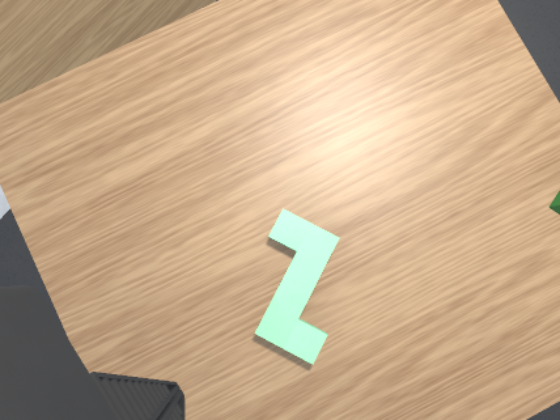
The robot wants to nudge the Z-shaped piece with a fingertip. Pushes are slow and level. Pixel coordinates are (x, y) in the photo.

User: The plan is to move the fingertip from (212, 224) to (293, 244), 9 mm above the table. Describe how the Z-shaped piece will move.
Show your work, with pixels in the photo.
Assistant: In the photo, it goes mostly right.
The center of mass is at (297, 284).
The push's line passes above the center of mass.
Pushing right, above the center of mass, turns it clockwise.
Answer: It slides, and turns clockwise by about 20° (seen from above).
